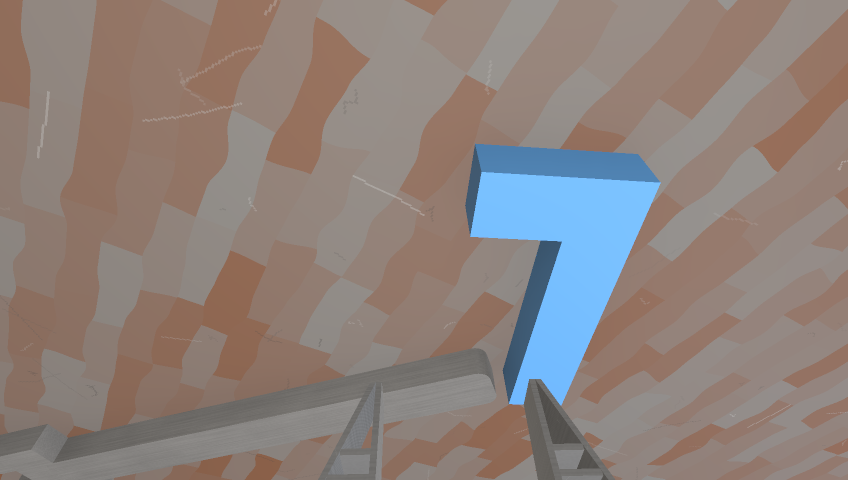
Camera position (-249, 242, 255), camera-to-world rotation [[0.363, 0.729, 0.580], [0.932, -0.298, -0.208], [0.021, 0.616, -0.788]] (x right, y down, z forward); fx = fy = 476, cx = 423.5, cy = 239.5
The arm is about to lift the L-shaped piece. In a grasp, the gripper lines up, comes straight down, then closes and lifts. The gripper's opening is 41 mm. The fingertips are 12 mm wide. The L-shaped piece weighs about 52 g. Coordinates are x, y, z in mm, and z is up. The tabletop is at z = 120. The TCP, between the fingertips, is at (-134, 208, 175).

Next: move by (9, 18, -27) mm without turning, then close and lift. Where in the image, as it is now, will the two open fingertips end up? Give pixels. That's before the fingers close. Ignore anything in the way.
(447, 326) and (570, 323)

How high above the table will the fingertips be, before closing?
28 mm

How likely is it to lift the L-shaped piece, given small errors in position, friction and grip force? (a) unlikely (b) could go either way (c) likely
a

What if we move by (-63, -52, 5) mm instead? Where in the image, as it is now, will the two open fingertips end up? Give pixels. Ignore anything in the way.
(51, 314) and (236, 311)

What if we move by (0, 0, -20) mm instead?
(386, 339) and (514, 336)
